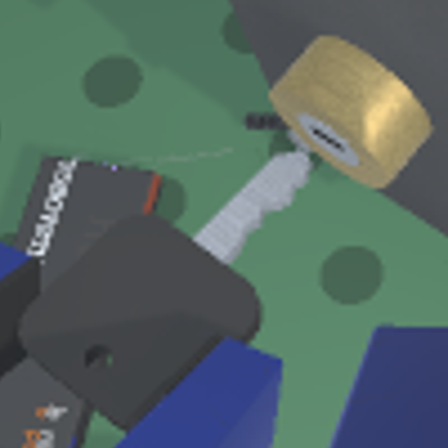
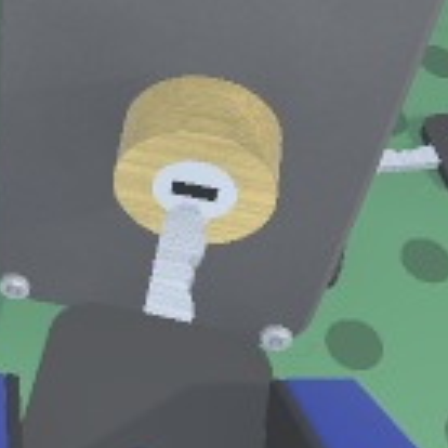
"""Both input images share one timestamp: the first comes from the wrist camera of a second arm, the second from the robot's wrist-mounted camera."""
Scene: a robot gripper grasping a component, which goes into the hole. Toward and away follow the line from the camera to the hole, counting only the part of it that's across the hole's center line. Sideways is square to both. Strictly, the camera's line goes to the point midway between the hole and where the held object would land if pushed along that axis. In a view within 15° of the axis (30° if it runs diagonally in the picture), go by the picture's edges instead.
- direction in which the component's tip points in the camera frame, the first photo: [0.60, -0.70, 0.38]
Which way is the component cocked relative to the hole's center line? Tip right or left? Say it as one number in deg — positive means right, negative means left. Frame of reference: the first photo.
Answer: 4.3
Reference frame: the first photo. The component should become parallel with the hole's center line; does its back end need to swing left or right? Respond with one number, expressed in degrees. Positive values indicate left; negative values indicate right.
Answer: -4.3
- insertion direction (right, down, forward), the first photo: [0.57, -0.77, 0.29]
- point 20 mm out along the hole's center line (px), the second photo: (177, 303)
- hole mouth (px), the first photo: (328, 139)
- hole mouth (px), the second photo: (194, 191)
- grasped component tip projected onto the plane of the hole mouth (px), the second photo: (192, 184)
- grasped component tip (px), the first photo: (305, 157)
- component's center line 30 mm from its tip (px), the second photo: (156, 376)
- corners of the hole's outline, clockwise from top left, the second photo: (173, 179), (218, 188), (215, 202), (170, 193)
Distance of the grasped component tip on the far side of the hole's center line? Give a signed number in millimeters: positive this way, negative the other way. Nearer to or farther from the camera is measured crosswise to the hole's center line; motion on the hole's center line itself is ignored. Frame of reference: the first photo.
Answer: -0.9
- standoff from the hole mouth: 4.8 mm
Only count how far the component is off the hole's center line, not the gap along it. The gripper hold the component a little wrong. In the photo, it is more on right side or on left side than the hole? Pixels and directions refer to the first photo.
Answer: Left side
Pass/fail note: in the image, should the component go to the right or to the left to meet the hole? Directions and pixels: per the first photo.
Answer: To the right
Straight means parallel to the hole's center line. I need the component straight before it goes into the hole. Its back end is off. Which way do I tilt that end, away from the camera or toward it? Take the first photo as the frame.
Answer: Away from the camera.
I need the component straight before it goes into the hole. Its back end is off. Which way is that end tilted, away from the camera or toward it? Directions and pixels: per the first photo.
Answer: Toward the camera.
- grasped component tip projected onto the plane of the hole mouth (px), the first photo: (325, 134)
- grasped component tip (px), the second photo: (188, 210)
